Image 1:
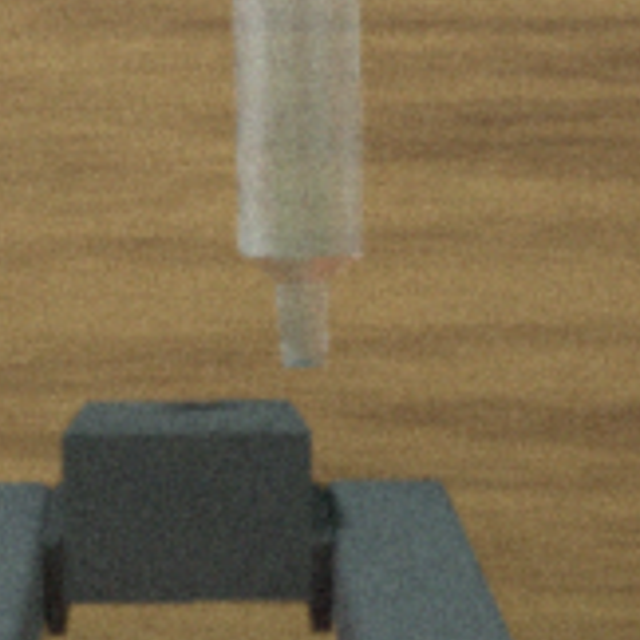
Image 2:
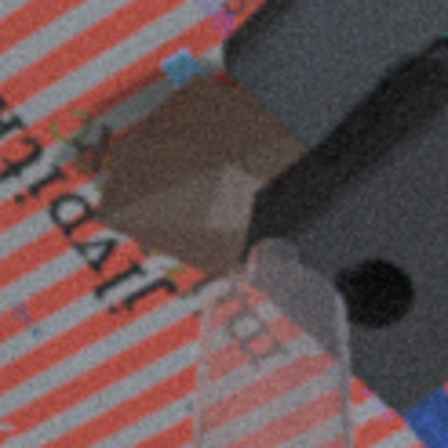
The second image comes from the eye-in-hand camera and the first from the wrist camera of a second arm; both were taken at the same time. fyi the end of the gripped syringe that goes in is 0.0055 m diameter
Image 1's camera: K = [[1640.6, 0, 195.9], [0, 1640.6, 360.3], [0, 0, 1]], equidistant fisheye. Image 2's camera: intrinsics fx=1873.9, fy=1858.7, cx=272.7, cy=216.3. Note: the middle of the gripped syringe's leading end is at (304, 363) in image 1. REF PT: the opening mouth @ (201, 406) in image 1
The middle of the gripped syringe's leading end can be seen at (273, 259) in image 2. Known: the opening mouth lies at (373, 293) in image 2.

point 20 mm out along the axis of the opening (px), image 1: (200, 203)
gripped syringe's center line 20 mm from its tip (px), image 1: (300, 164)
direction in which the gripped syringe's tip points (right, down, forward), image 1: [0.03, 0.99, 0.16]
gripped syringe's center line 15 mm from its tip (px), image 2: (273, 344)
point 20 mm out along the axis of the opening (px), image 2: (362, 420)
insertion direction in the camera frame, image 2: [0.09, -0.50, 0.86]
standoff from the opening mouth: 0.0040 m
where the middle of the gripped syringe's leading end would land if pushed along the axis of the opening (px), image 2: (277, 237)
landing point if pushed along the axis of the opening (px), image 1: (304, 403)
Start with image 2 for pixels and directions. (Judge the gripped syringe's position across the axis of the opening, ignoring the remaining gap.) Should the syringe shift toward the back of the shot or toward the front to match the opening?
Toward the back
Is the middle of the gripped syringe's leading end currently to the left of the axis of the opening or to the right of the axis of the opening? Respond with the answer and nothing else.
left
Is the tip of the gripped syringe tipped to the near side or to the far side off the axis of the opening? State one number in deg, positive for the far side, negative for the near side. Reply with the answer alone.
4
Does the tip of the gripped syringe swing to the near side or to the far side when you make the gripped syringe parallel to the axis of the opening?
near side
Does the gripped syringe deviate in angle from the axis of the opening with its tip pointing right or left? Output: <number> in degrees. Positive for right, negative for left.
-5
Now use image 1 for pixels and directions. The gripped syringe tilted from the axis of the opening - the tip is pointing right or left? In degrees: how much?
1 degree right
